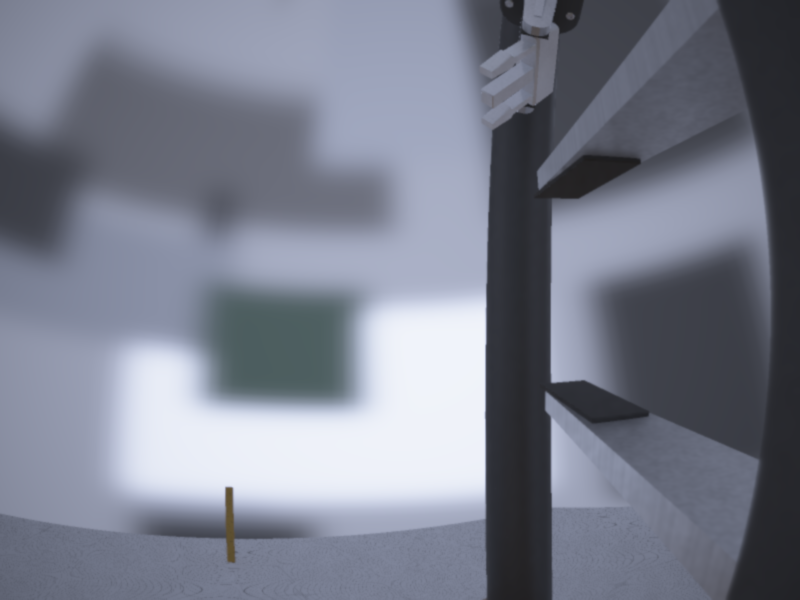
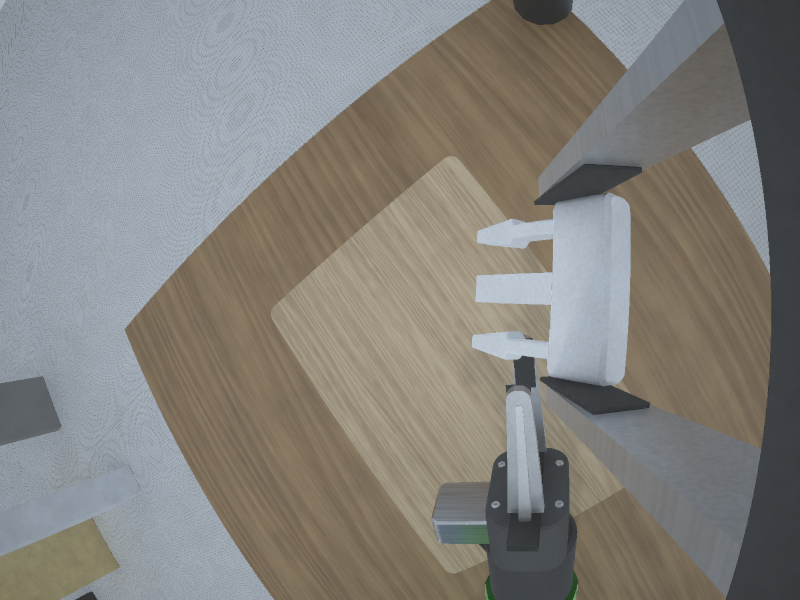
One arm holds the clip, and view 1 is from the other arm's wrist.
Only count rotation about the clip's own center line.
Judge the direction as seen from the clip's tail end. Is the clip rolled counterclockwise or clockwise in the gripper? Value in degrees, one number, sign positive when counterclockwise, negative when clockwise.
-5
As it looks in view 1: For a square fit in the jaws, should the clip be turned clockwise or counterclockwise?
clockwise
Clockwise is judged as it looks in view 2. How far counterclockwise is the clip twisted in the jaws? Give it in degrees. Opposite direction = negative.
-5
